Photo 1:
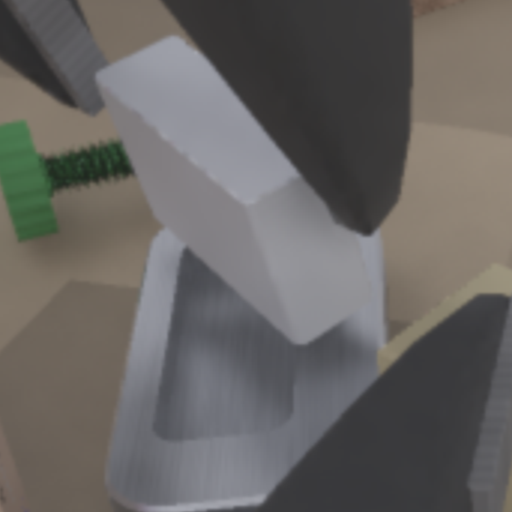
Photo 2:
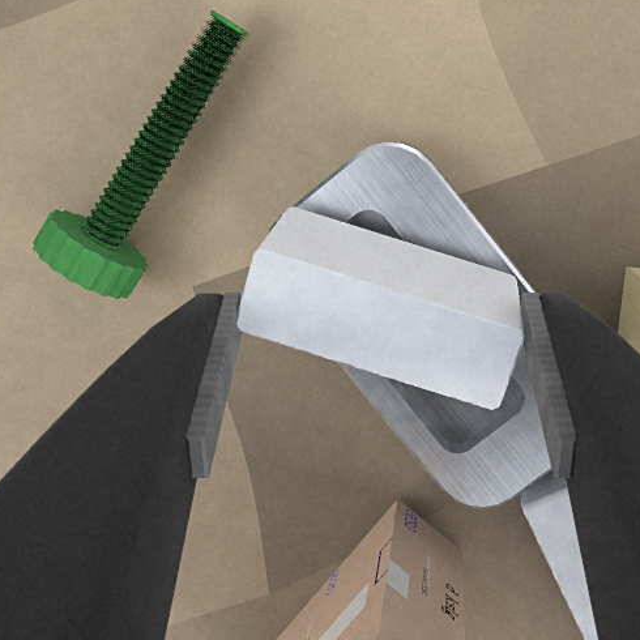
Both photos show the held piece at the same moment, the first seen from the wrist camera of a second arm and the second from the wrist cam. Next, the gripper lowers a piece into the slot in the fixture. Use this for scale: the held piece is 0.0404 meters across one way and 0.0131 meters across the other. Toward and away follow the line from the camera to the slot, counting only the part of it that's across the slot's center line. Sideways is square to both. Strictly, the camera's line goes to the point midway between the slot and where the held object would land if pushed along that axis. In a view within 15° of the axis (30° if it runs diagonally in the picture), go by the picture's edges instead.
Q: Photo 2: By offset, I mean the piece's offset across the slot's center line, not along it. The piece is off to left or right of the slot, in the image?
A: Left

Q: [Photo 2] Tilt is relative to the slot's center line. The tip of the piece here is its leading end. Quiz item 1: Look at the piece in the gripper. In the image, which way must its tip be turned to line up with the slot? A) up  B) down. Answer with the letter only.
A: B

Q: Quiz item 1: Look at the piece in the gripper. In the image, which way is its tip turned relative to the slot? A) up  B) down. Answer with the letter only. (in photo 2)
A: A

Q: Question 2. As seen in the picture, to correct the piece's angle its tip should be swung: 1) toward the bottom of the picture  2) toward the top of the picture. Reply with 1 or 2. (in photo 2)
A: 1

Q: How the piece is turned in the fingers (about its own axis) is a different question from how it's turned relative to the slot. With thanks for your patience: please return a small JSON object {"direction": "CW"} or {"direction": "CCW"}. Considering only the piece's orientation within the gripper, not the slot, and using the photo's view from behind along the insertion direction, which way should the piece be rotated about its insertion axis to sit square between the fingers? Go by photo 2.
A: {"direction": "CCW"}

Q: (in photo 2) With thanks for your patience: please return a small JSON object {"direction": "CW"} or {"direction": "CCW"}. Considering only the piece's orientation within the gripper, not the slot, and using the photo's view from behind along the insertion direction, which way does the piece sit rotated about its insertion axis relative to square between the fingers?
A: {"direction": "CW"}

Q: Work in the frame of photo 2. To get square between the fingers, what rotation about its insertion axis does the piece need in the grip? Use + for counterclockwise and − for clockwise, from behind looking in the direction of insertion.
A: 16.7°

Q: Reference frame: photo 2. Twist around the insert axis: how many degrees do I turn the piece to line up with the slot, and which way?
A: 33.6°, clockwise

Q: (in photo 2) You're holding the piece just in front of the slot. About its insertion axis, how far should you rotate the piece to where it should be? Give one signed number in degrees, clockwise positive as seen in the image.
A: +33.6°

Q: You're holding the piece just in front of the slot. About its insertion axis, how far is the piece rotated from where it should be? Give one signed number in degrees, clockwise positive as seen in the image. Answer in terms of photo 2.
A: -33.6°

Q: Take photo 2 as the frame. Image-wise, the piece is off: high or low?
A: High

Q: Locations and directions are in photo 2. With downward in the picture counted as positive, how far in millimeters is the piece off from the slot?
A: -11 mm
